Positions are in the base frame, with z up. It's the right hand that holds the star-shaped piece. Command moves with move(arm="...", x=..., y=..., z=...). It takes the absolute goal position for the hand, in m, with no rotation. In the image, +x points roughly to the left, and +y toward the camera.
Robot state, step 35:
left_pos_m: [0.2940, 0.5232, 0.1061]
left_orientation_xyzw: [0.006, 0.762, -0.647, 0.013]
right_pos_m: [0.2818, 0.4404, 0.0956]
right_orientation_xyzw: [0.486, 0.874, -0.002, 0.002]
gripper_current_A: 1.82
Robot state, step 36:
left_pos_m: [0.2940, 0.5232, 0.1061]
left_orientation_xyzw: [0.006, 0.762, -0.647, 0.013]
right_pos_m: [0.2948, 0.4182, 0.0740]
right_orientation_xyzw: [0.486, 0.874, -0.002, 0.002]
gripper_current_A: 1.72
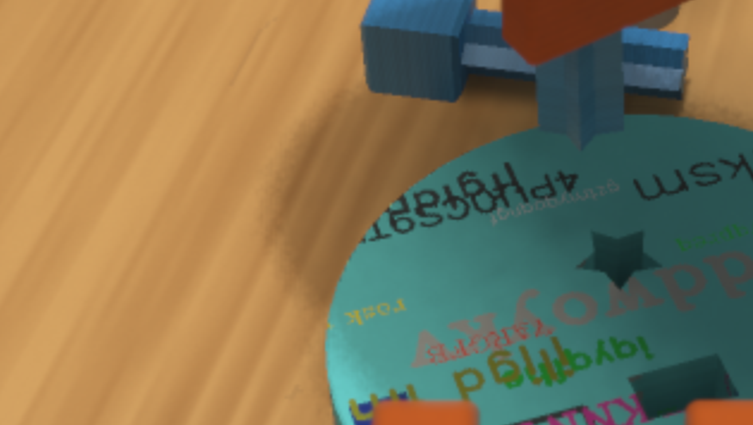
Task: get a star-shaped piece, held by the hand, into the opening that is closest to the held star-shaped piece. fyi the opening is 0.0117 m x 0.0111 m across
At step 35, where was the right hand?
[0.2818, 0.4404, 0.0956]
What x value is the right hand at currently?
0.2948
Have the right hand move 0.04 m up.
move(arm="right", x=0.2948, y=0.4182, z=0.1140)
